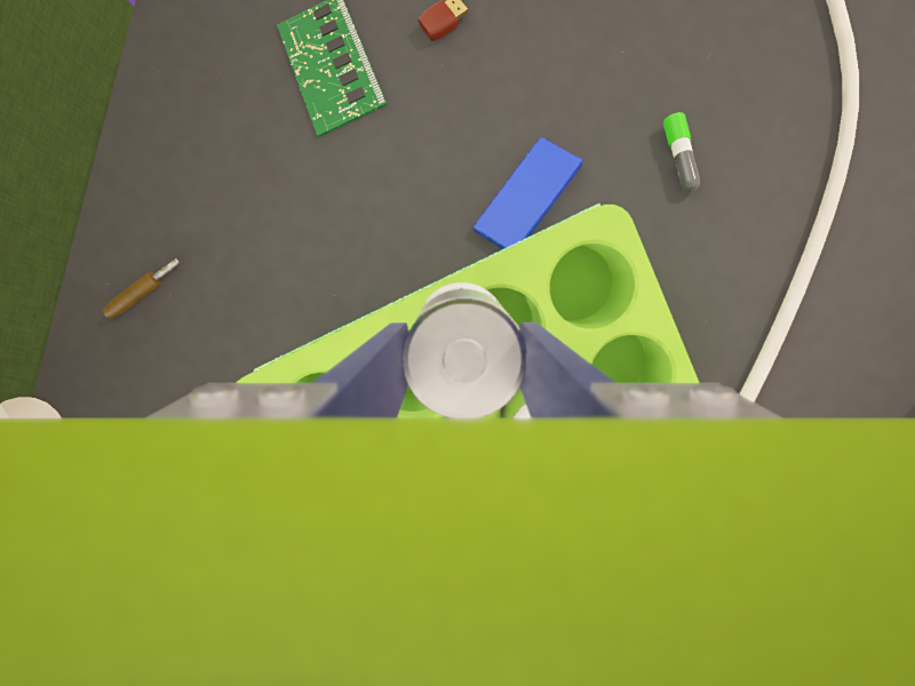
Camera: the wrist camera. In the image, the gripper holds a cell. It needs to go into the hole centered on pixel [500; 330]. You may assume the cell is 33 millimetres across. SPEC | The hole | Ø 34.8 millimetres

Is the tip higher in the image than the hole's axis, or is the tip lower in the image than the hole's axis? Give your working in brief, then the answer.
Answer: Tip at (461, 326), hole at (500, 330)
Gap along the axis ≈ 17.1 mm
Pushed straight in, it lands at (461, 321)
Its miss has a component of 8.6 px toward the top of the picture
Scale that way ≈ 2.42 px/mm
Offset = 8.6 / 2.42 = 3.6 mm
Answer: higher
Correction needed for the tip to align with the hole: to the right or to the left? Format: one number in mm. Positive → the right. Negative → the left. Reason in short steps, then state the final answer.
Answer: Tip at (461, 326), hole at (500, 330)
Gap along the axis ≈ 17.1 mm
Pushed straight in, it lands at (461, 321)
Its miss has a component of 38.8 px to the left
Scale that way ≈ 2.44 px/mm
Offset = 38.8 / 2.44 = 15.9 mm
Answer: 15.9
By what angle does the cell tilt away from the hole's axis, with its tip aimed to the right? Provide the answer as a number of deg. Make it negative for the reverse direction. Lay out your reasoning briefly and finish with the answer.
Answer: Tip at (461, 326)
50 mm back along its center line: (463, 352)
If it were straight, that would be at (460, 348)
The difference has a component of 3.0 px to the right
At about 3.53 px/mm, that's 3.0 / 3.53 = 0.8 mm
Its back end leans asin(0.8 / 50) = 1° that way, so its tip points to the left
Answer: -1
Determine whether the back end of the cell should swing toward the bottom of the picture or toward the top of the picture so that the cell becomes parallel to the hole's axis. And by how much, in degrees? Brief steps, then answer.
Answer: Tip at (461, 326)
50 mm back along its center line: (463, 352)
If it were straight, that would be at (460, 348)
The difference has a component of 3.6 px toward the bottom of the picture
At about 3.48 px/mm, that's 3.6 / 3.48 = 1.0 mm
Its back end leans asin(1.0 / 50) = 1° that way, so its tip points toward the top of the picture
Answer: 1 degree up
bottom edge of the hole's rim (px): (500, 371)
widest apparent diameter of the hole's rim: 85 px
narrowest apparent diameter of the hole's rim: 83 px
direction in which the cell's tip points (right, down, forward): [-0.02, -0.19, 0.98]
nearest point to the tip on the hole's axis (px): (503, 335)
